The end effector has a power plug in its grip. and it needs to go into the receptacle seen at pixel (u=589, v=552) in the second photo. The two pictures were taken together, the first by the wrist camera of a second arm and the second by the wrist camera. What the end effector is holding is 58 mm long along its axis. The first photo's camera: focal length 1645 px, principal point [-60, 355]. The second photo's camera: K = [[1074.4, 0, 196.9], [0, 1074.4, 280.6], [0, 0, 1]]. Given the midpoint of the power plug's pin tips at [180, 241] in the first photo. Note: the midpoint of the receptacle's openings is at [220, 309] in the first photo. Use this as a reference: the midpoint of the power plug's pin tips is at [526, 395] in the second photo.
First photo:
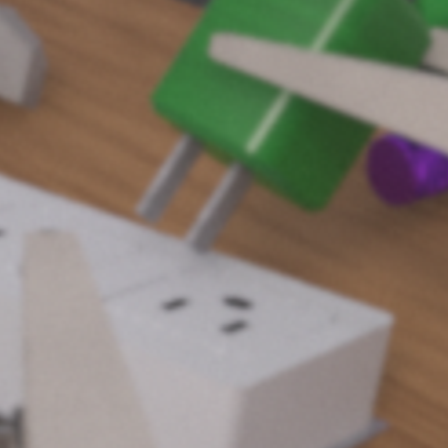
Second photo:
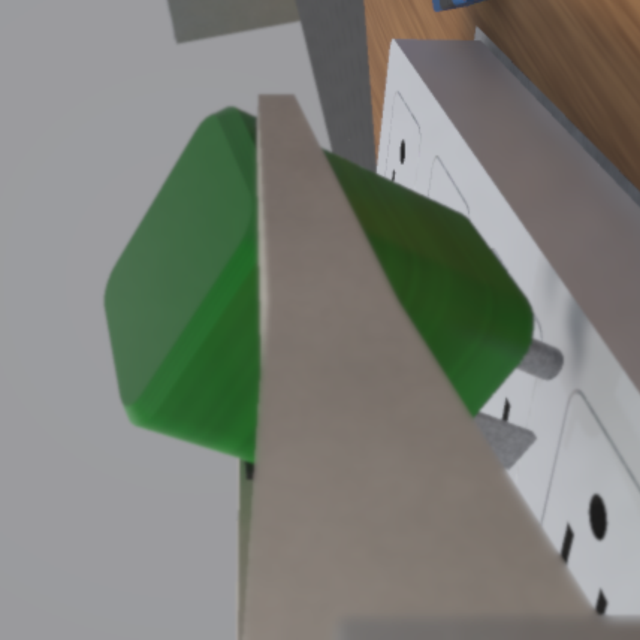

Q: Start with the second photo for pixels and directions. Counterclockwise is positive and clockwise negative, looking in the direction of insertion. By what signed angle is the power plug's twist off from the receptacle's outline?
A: -4°

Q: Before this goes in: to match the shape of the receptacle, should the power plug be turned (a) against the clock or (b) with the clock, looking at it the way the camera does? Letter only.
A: a

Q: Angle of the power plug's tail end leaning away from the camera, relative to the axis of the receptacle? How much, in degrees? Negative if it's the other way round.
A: -26

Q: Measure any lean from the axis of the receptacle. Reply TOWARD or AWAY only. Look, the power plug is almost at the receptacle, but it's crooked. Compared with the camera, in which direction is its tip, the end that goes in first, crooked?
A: AWAY

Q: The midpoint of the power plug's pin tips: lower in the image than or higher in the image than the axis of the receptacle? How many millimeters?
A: higher, 21.0 mm

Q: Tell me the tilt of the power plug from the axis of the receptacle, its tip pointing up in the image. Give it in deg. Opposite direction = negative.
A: -14

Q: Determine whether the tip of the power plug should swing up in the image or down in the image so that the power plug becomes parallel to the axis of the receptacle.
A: up

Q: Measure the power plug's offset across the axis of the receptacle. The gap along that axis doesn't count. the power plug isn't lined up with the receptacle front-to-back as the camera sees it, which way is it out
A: back, away from the camera

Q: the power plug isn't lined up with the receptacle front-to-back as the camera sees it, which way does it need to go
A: forward, toward the camera
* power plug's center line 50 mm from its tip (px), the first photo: [327, 15]
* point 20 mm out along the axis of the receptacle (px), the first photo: [239, 204]
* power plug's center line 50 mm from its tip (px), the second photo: [228, 279]
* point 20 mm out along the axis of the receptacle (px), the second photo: [438, 551]
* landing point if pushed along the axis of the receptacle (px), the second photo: [561, 395]
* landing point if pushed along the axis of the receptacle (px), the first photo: [176, 266]
